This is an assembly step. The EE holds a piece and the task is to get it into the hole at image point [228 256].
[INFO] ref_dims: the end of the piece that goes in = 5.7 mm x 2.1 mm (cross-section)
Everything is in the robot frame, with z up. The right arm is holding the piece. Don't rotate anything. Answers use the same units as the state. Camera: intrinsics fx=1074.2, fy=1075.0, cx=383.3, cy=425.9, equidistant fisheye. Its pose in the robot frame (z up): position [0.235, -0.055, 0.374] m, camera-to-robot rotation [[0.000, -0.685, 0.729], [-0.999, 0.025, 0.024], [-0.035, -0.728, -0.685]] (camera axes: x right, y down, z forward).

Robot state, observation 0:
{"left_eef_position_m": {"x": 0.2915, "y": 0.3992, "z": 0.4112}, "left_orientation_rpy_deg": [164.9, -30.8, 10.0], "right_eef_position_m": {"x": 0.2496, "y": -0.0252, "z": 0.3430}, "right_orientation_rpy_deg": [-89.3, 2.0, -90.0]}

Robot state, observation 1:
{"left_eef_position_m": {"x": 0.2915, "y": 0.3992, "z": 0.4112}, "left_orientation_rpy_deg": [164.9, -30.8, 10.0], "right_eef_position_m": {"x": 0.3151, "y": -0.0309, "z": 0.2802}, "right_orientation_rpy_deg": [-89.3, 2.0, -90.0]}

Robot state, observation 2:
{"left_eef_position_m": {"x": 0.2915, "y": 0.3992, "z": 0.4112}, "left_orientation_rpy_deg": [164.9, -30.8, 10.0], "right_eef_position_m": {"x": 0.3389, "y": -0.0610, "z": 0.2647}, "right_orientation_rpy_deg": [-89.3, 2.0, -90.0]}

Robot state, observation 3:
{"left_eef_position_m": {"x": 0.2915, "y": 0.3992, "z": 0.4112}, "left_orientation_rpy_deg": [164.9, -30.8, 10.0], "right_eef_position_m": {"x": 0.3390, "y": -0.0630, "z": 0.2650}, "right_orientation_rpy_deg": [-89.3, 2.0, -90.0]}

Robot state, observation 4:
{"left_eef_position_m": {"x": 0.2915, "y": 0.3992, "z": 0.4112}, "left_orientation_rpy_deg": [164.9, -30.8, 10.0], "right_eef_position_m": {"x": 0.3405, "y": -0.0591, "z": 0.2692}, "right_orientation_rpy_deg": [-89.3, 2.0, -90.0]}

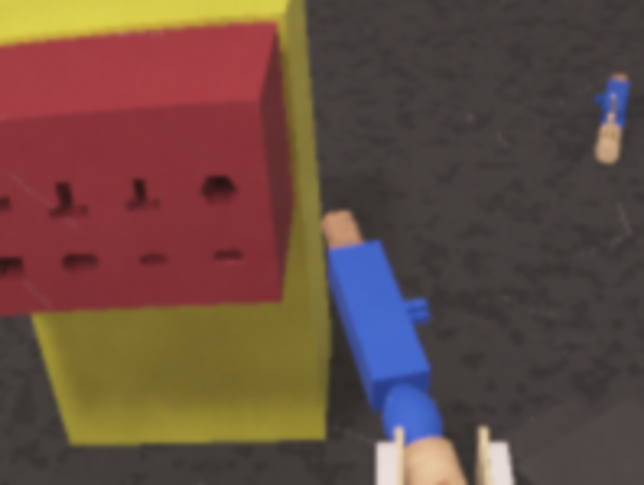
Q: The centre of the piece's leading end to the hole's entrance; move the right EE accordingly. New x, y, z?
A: {"x": 0.3507, "y": -0.0376, "z": 0.2551}

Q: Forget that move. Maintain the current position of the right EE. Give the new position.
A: {"x": 0.3405, "y": -0.0591, "z": 0.2692}

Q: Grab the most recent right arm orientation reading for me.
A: [-89.3, 2.0, -90.0]
